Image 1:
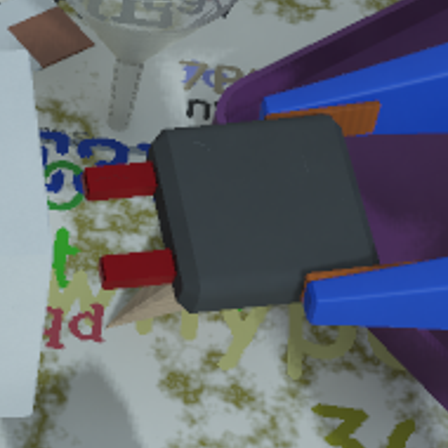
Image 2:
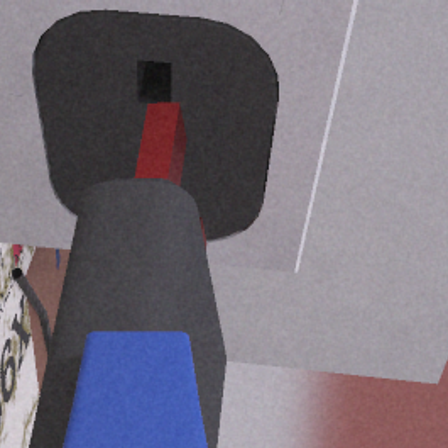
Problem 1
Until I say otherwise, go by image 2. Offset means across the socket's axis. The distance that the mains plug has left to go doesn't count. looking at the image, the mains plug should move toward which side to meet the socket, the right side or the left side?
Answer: the left side
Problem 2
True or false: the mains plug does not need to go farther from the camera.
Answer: False
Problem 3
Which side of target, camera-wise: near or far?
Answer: Near.
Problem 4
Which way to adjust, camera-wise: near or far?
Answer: Far.
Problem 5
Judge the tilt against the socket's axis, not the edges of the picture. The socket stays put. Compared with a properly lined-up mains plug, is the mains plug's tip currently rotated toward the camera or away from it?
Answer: The tip is rotated 4° toward the camera.
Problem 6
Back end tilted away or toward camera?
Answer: away
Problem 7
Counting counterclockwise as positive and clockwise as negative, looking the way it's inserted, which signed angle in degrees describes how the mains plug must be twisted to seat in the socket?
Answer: -9°
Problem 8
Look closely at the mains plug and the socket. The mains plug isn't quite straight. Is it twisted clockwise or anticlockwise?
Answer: anticlockwise
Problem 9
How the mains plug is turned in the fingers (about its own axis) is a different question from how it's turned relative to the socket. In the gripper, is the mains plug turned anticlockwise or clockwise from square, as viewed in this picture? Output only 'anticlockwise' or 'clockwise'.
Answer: anticlockwise
